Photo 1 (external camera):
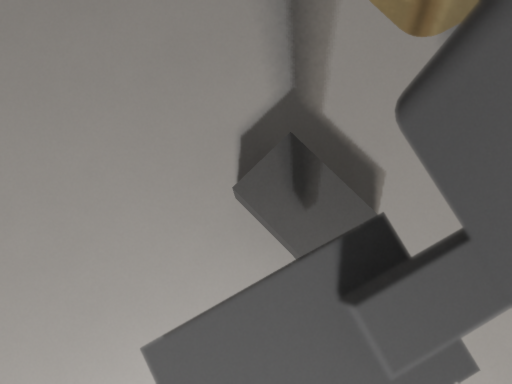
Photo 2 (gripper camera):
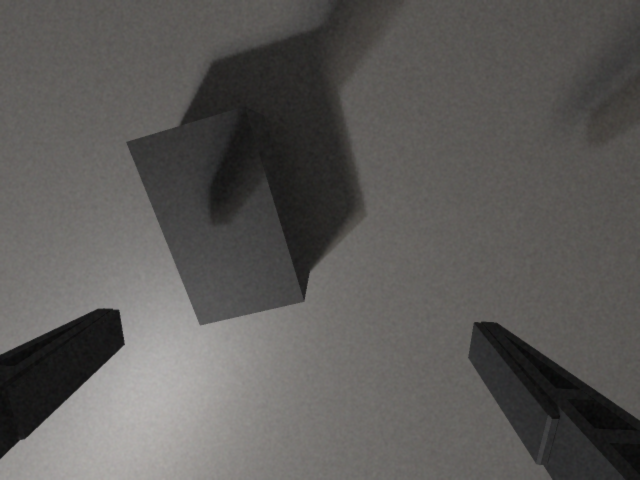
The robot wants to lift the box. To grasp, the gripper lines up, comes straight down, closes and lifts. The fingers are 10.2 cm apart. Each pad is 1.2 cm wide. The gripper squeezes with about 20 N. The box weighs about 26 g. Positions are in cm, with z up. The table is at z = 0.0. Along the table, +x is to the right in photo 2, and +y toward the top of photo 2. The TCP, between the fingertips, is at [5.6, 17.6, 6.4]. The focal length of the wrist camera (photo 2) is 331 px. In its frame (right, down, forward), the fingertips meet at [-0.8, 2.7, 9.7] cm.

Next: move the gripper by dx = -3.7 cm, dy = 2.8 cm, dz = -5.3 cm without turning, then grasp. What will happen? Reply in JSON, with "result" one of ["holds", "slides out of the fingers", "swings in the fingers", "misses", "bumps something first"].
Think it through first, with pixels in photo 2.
Open fingertips: [104, 203] and [339, 209]
Their height above the table: 1.1 cm
Way in: clear.
The fingers overlap it by 2.2 cm from their tips.
Width at the pads: 4.8 cm
Once gripped, the pads press on it about 15° from head-on.
Weight: about 26 g
Center of mass: [232, 217], 0.3 cm horizontally from the middle of where it's gripped
The pads can hold that.
Answer: {"result": "holds"}

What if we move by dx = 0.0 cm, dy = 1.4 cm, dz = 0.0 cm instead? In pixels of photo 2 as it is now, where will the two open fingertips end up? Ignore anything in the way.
[115, 282] and [476, 294]

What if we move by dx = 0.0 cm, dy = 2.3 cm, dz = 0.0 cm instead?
[110, 254] and [480, 265]

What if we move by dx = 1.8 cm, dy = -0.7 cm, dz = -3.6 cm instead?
[223, 296] and [478, 304]
